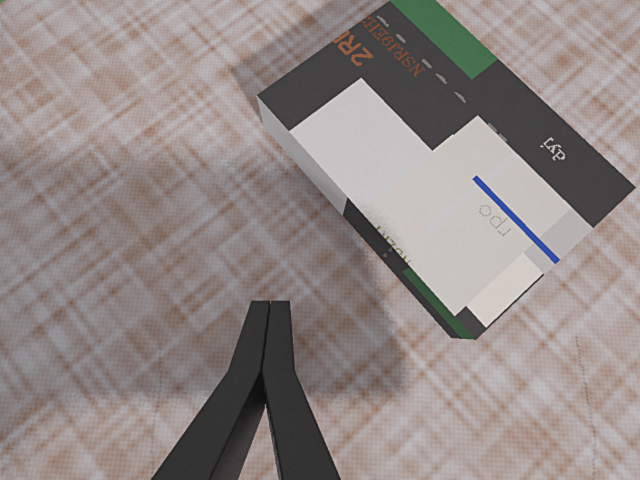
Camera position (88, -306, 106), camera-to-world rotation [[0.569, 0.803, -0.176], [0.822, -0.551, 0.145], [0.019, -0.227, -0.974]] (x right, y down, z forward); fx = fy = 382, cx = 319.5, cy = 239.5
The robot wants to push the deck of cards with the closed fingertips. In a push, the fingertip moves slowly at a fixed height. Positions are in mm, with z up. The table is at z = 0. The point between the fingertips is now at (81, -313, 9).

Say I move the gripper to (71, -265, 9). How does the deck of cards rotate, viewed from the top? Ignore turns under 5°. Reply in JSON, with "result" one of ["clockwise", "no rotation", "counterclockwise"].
{"result": "no rotation"}
